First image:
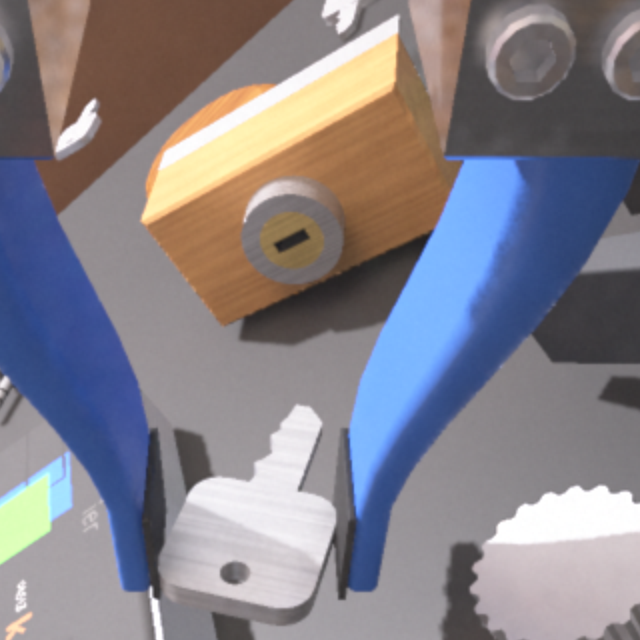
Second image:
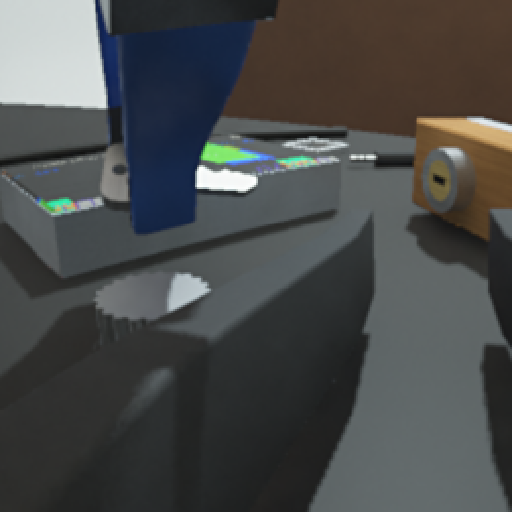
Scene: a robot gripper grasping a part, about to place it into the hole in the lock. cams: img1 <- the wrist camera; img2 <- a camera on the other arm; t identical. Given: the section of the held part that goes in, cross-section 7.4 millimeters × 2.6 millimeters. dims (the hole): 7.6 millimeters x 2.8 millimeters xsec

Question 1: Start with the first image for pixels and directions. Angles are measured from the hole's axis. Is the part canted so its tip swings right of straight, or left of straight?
Right

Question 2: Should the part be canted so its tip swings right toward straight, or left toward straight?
Left

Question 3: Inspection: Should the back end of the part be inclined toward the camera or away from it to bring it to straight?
The back end should be inclined 2° away from the camera.

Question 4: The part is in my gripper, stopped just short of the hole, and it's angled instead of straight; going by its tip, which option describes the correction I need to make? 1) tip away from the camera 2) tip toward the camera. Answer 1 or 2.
2

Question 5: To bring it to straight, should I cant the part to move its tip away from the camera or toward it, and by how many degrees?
Tip toward the camera, 2°

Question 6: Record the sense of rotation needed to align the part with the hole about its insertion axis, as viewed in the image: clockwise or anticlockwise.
anticlockwise

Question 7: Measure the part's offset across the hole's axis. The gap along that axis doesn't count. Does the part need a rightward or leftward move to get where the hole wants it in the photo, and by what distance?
Leftward, 6.5 mm

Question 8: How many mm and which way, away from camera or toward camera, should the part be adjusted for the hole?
13.2 mm away from the camera.
